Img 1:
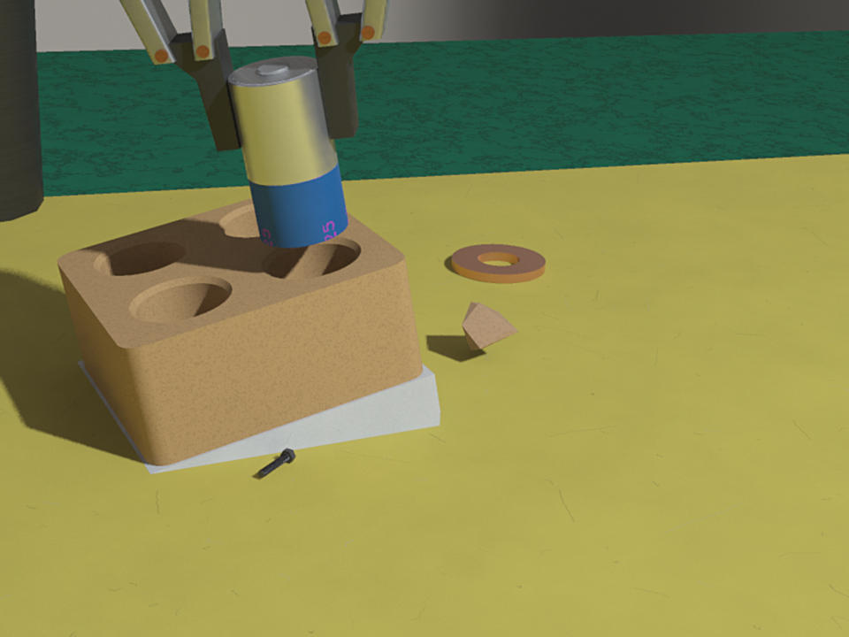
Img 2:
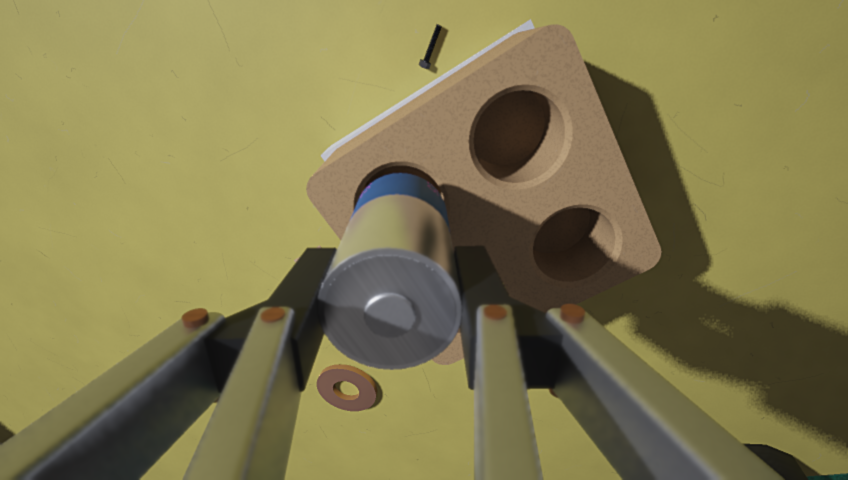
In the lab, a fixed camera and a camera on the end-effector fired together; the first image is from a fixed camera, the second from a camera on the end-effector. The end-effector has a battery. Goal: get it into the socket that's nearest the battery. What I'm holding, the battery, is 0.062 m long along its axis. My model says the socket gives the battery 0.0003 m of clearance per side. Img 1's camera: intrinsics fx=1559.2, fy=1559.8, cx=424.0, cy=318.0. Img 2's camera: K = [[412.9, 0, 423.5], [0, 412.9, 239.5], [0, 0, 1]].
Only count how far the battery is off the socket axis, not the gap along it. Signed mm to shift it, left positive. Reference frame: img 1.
-0.6 mm
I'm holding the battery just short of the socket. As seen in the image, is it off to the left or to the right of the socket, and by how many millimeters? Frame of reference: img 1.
To the left, 0.6 mm
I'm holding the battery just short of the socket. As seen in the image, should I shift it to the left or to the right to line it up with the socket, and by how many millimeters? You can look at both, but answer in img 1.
To the right, 0.6 mm
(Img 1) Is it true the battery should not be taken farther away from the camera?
No
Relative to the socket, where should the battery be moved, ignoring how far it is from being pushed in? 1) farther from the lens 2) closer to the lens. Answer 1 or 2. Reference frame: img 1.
1
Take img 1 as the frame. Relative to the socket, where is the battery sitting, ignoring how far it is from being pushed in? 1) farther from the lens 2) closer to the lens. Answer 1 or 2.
2
